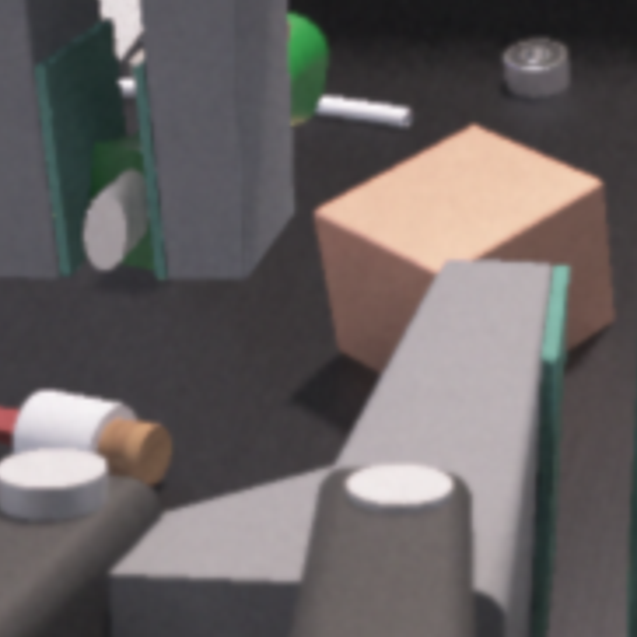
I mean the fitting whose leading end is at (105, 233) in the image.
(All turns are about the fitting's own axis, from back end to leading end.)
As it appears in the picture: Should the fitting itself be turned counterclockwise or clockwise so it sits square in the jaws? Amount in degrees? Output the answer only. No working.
counterclockwise, 11°
